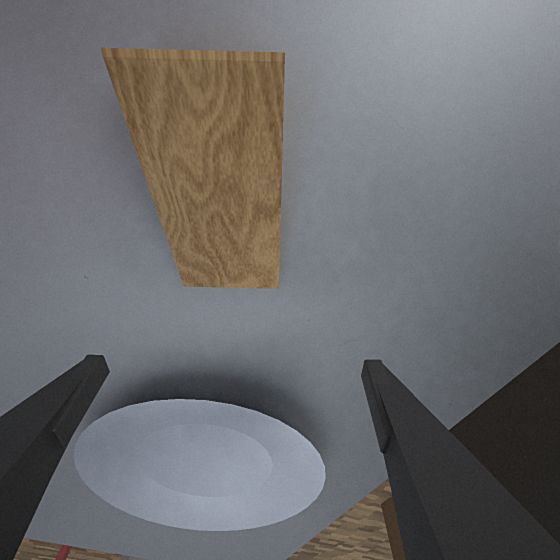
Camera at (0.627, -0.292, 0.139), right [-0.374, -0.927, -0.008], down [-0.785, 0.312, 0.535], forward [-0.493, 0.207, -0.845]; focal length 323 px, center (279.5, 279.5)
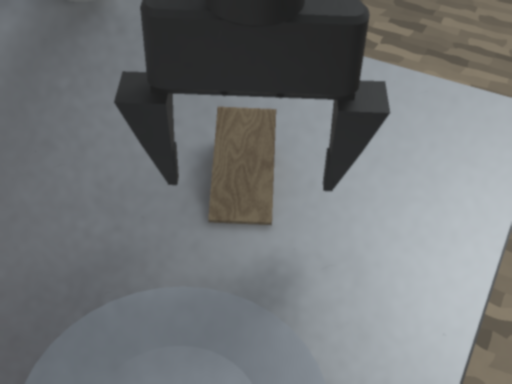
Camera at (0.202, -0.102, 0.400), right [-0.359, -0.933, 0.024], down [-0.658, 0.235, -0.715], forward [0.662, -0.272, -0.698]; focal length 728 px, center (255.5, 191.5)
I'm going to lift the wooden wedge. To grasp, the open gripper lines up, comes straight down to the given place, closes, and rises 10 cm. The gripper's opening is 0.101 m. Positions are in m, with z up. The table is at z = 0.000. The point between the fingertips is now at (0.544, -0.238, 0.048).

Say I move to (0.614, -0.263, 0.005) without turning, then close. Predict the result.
It's held firmly, and lifts cleanly.
